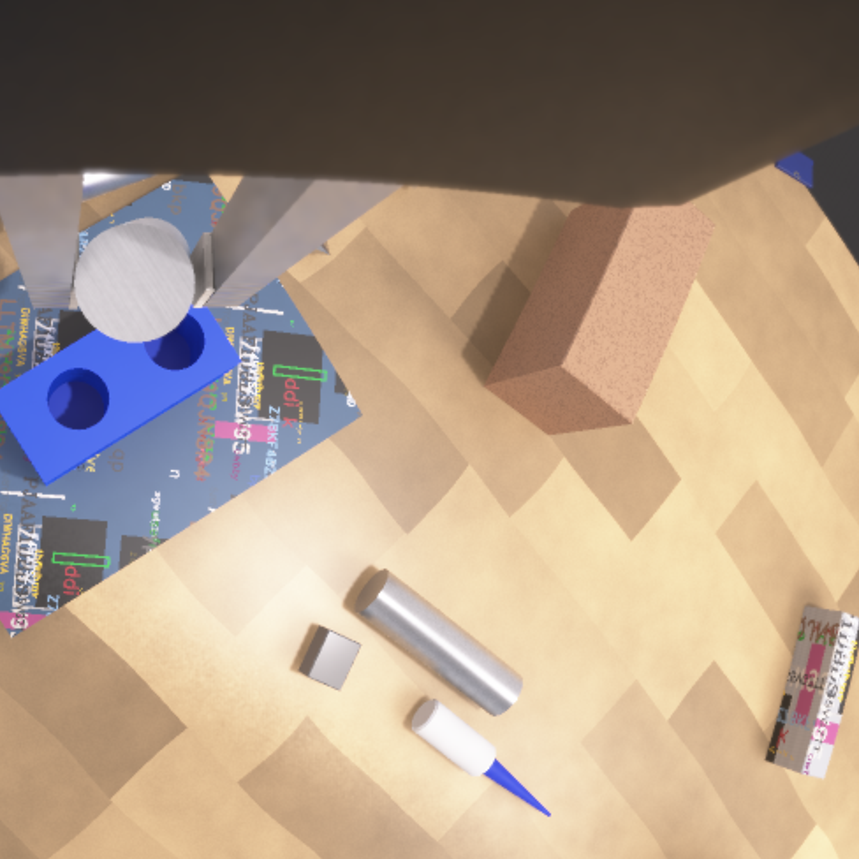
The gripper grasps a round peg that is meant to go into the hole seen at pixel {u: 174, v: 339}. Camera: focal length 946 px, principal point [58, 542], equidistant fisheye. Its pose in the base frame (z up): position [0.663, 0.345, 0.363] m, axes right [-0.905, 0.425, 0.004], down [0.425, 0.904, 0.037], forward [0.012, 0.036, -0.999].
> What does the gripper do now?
Swing the round peg's rear end 7.5° to the right and 18.2° toward the top of the picture, pivoting on its lower end. Shift the round peg 1.7 cm to the right and 0.5 cm toward the bottom of the picture. Then slide it straight in.

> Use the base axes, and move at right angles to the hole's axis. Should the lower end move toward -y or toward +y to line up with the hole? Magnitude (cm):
+y, 1.2 cm

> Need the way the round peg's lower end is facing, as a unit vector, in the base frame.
[-0.25, -0.23, -0.94]

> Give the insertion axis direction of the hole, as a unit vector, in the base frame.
[0.00, 0.00, -1.00]
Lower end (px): [149, 258]
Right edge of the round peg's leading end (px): [190, 259]
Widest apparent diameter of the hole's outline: 62 px
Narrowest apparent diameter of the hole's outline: 59 px
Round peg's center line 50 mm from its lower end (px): [140, 272]
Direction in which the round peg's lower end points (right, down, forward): [0.13, -0.35, 0.93]
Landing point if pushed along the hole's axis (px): [124, 323]
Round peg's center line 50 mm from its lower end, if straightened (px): [173, 194]
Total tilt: 19.8°
